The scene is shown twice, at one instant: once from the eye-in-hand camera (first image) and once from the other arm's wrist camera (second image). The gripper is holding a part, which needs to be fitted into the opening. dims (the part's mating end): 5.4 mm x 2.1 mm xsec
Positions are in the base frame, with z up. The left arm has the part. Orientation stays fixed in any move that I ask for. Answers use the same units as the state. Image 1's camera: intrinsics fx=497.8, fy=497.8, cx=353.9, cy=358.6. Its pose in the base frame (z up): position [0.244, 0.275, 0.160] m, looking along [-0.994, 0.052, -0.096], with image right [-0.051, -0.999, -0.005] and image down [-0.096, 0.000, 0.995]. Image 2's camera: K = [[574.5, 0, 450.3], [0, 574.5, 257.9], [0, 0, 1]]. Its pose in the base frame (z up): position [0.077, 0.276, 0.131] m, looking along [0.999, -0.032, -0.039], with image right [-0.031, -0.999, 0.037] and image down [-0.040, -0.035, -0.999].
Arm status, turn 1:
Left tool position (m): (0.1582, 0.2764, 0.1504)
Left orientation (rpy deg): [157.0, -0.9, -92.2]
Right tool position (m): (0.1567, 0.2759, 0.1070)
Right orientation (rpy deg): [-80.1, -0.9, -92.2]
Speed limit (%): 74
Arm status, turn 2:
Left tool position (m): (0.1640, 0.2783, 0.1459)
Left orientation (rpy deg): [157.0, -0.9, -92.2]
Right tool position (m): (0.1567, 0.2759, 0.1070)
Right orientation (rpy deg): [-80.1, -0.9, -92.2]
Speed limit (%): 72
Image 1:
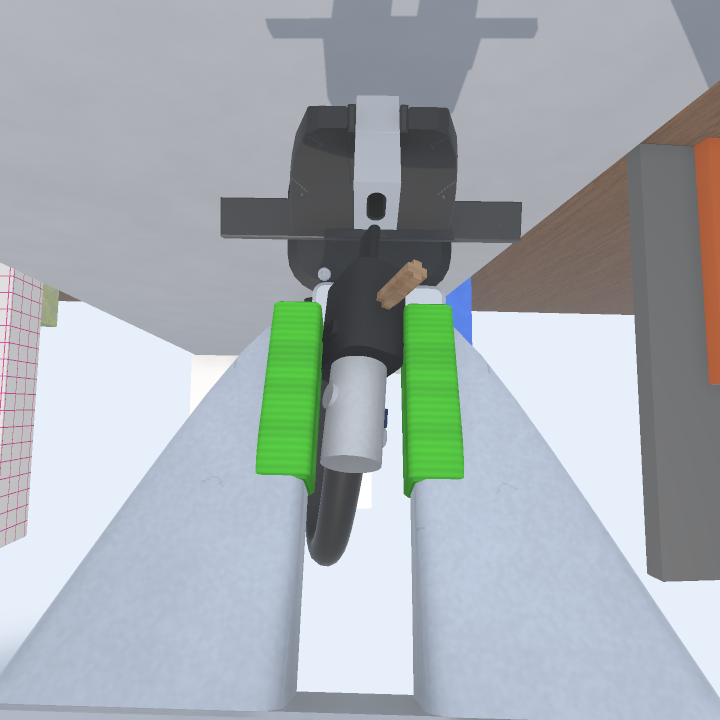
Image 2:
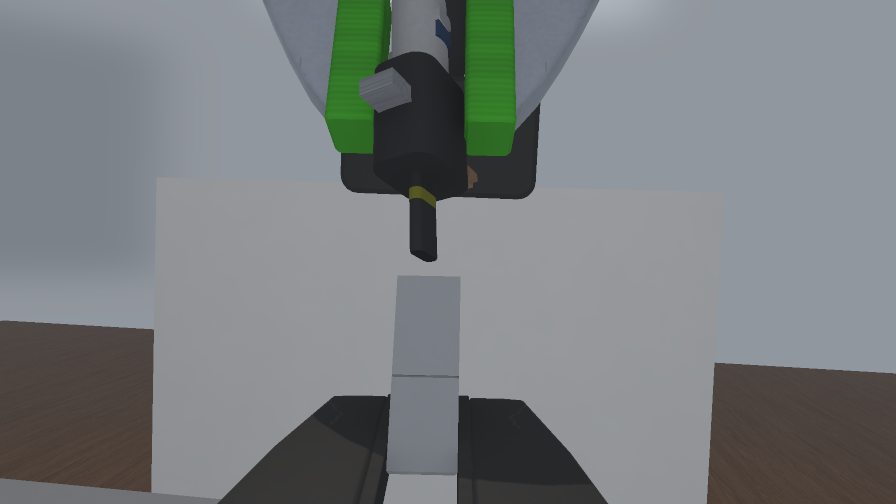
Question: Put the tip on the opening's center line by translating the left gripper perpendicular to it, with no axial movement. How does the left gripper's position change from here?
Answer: (0.0024, -0.0011, -0.0010)

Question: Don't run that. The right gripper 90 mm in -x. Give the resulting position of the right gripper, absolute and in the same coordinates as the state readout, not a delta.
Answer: (0.0667, 0.2759, 0.1070)
